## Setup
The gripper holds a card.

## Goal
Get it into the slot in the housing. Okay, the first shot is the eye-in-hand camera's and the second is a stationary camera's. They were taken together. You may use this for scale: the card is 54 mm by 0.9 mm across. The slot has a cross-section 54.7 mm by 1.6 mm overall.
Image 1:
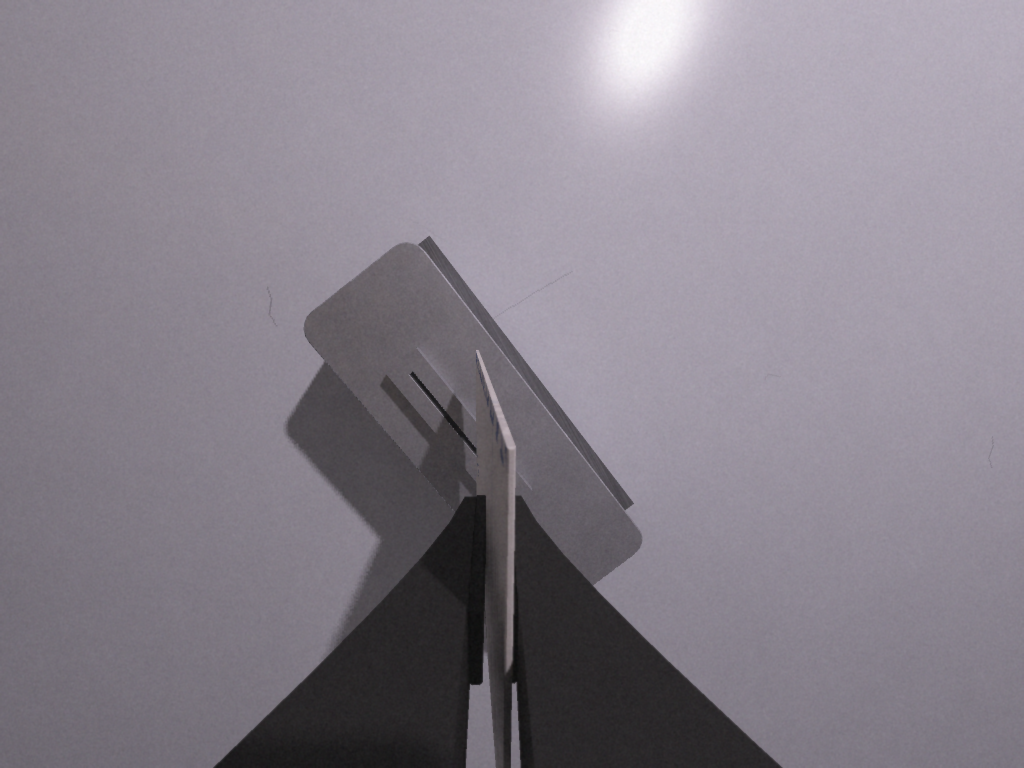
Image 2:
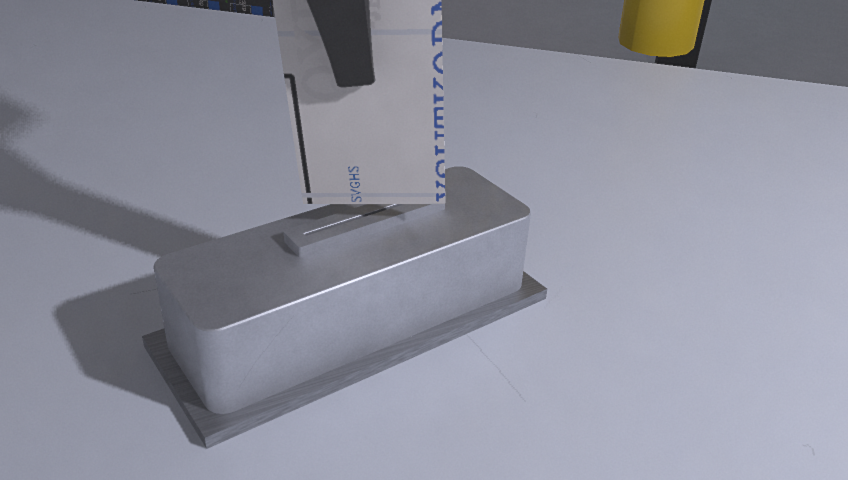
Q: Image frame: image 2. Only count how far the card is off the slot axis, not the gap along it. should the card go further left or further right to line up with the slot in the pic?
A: further left

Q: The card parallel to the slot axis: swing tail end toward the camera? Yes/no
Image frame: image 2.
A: No

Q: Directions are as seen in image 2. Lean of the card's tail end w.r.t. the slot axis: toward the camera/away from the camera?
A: Toward

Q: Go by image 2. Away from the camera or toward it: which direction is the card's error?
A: Toward the camera.

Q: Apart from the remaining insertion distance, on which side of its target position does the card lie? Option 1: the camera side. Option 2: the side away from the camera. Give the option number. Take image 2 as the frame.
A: 1

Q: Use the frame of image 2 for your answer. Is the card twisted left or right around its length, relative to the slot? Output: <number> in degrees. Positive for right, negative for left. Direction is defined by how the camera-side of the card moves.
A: -37.9

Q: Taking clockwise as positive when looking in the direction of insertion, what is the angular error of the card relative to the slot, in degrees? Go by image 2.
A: 37.9°
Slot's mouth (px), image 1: (461, 434)
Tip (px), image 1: (477, 432)
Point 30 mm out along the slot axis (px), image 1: (454, 462)
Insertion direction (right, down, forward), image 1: [-0.07, -0.13, 0.99]
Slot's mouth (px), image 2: (367, 214)
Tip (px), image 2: (374, 203)
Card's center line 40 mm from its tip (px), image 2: (365, 108)
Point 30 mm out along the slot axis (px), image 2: (367, 144)
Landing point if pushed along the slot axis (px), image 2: (373, 222)
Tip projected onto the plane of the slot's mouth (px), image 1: (478, 426)
